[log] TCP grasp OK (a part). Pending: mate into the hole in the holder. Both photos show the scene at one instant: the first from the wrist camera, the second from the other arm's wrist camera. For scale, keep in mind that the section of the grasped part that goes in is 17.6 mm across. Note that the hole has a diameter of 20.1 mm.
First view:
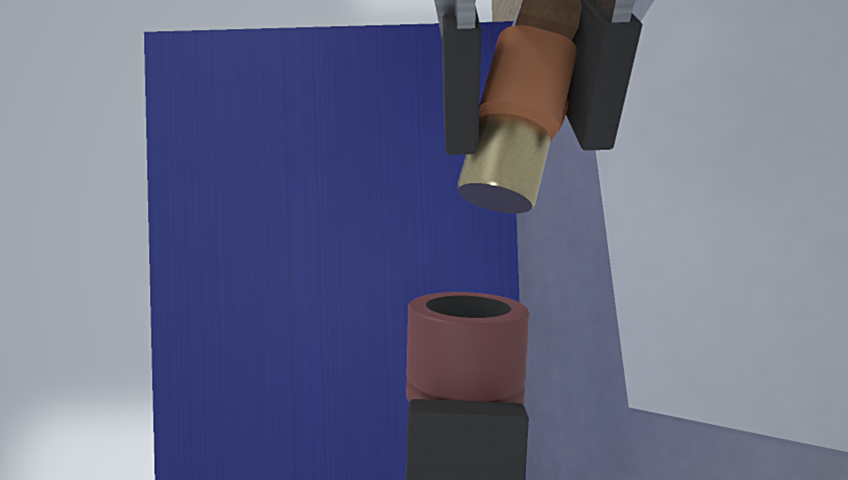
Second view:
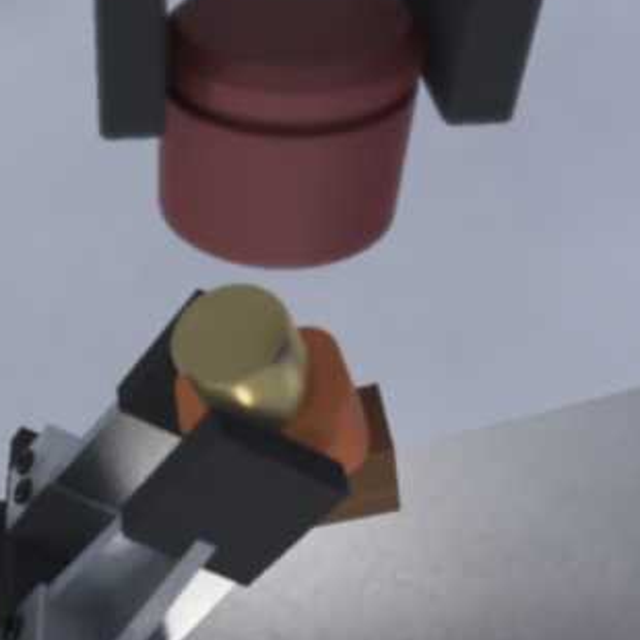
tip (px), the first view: (494, 199)
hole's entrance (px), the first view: (468, 305)
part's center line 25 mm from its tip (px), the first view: (520, 100)
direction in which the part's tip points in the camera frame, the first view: [-0.27, 0.94, -0.22]
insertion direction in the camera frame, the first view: [-0.03, 0.99, 0.13]
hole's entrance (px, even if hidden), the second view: (274, 200)
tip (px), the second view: (228, 332)
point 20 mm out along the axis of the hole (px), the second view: (262, 323)
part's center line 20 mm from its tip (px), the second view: (264, 397)
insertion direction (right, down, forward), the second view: [-0.07, -0.75, -0.66]
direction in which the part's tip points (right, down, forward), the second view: [-0.41, -0.52, -0.75]
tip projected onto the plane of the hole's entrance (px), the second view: (238, 181)
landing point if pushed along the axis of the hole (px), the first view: (489, 310)
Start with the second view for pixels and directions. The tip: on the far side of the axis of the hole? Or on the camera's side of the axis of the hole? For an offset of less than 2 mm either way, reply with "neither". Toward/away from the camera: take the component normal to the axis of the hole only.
far side
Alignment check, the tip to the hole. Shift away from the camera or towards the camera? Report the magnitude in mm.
3.9 mm towards
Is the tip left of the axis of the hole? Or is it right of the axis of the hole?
left
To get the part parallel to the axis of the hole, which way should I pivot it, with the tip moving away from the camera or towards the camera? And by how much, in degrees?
18 degrees away
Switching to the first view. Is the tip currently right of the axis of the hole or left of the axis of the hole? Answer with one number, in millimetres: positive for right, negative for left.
4.9
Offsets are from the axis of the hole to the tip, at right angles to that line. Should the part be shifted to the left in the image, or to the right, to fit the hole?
It should be shifted to the left.
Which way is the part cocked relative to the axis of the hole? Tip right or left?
left
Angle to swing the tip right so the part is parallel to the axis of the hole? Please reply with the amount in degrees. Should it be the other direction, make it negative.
12
